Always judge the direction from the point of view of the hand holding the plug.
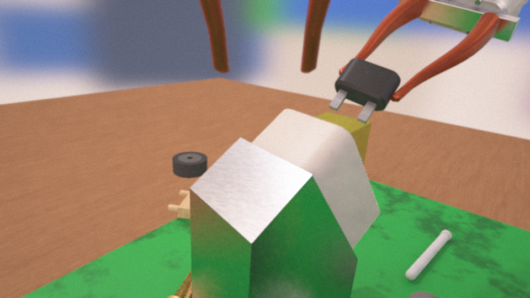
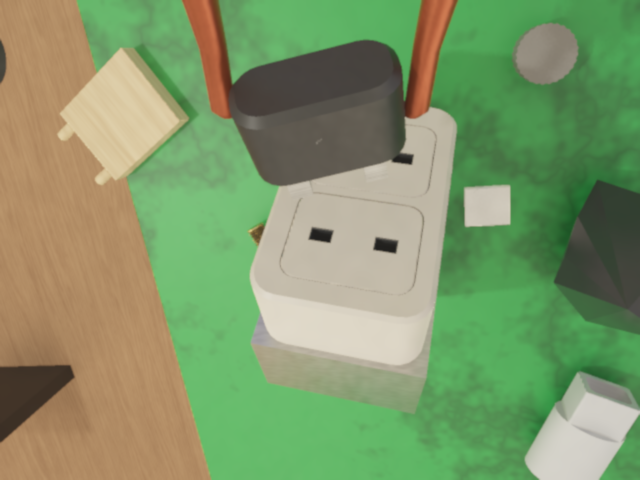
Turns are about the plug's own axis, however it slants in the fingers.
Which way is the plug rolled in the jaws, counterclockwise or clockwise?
Counterclockwise

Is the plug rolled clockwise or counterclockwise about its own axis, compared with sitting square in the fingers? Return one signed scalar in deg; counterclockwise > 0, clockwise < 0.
+9
